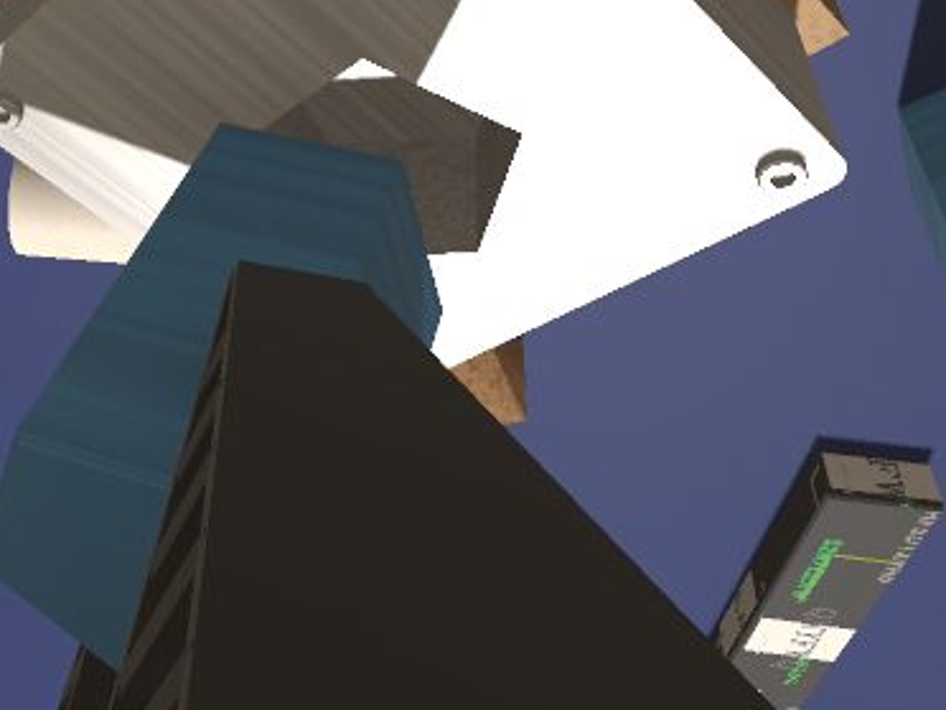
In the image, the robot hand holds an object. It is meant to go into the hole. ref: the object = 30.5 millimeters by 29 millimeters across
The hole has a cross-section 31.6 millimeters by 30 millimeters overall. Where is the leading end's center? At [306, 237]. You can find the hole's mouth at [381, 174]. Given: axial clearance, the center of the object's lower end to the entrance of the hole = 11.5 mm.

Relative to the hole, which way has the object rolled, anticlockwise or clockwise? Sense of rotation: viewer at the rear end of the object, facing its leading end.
anticlockwise
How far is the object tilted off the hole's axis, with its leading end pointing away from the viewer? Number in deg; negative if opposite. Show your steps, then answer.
If it were straight, the object would be seen about 48° from end-on
It's seen about 42° from end-on
Its rear end leans 48 - 42 = 6° toward the viewer, so its leading end points away from the viewer
=> +6
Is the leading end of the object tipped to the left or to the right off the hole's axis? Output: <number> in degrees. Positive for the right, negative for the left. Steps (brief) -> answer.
Leading end at [306, 237]
30 mm back along its center line: [202, 451]
If it were straight, that would be at [270, 493]
The difference has a component of 70.1 px to the left
At about 11.64 px/mm, that's 70.1 / 11.64 = 6.0 mm
Its rear end leans asin(6.0 / 30) = 12° that way, so its leading end points to the right
=> +12
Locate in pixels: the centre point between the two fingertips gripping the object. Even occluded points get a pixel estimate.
[239, 390]
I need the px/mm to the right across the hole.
8.9
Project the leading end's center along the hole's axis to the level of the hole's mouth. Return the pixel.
[317, 162]
